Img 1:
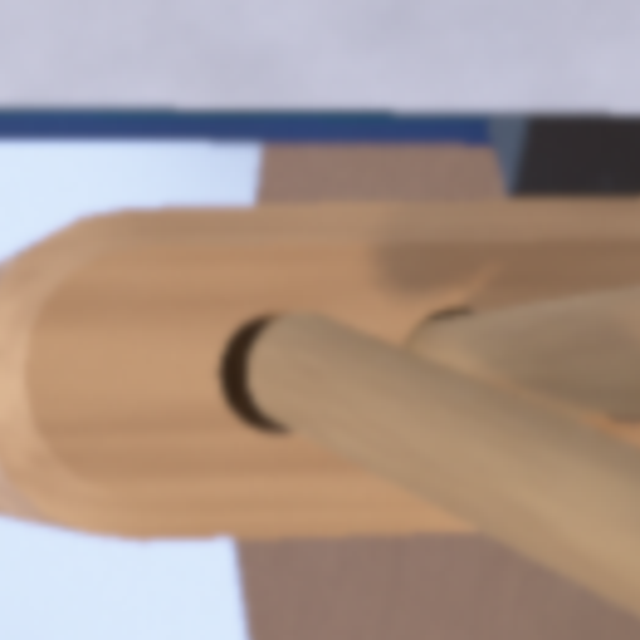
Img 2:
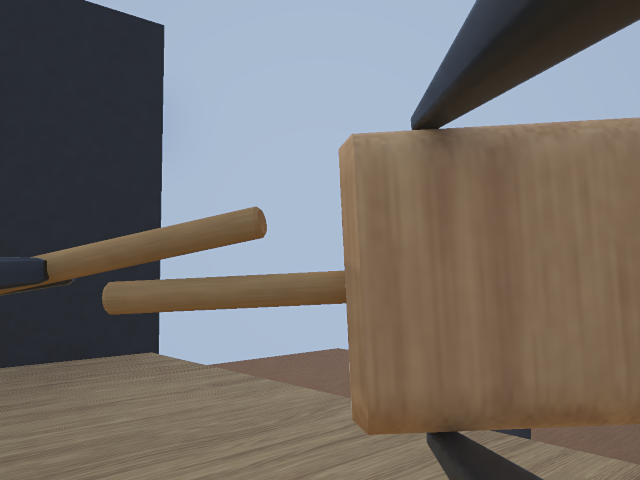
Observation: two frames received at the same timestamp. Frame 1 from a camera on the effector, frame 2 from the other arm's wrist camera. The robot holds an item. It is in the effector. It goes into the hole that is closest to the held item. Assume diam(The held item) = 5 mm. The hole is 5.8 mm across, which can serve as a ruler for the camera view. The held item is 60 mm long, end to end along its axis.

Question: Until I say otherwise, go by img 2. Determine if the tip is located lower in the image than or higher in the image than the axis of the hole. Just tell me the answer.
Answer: higher

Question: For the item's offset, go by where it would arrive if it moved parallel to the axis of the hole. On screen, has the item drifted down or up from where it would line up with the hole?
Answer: Up

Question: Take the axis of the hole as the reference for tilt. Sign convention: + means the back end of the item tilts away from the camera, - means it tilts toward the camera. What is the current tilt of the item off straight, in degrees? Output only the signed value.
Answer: +11

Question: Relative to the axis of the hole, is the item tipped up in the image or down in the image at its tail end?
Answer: down

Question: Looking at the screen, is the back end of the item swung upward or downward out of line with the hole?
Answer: downward
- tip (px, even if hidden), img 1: (298, 367)
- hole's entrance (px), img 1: (278, 373)
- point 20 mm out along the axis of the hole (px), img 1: (383, 361)
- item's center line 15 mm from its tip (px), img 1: (436, 432)
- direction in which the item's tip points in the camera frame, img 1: [-0.32, -0.17, 0.93]
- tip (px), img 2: (262, 221)
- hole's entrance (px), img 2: (342, 228)
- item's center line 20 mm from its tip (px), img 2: (145, 247)
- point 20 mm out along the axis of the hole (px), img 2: (211, 235)
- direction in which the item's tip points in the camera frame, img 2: [0.96, -0.20, -0.22]
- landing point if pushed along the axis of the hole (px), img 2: (341, 217)
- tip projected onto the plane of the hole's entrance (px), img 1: (242, 374)
